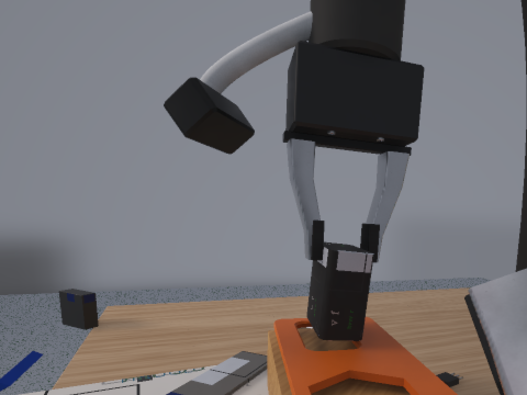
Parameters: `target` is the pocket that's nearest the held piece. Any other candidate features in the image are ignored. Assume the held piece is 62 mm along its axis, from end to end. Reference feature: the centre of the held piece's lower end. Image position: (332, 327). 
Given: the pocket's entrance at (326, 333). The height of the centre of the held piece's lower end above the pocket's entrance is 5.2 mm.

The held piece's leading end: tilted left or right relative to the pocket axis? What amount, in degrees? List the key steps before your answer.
Leading end at (332, 327)
50 mm back along its center line: (340, 263)
If it were straight, that would be at (335, 263)
The difference has a component of 5.1 px right
At about 1.34 px/mm, that's 5.1 / 1.34 = 3.8 mm
Its rear end leans asin(3.8 / 50) = 4° that way, so its leading end points left
Final answer: 4° left

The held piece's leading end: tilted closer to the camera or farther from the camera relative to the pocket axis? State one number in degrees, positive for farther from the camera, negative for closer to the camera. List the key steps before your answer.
If it were straight, the held piece would be seen about 72° from end-on
It's seen about 73° from end-on
Its rear end leans 73 - 72 = 1° farther from the camera, so its leading end points closer to the camera
Final answer: -1

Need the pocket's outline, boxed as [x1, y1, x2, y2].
[296, 320, 359, 350]

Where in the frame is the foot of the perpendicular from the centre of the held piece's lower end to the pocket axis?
(326, 327)
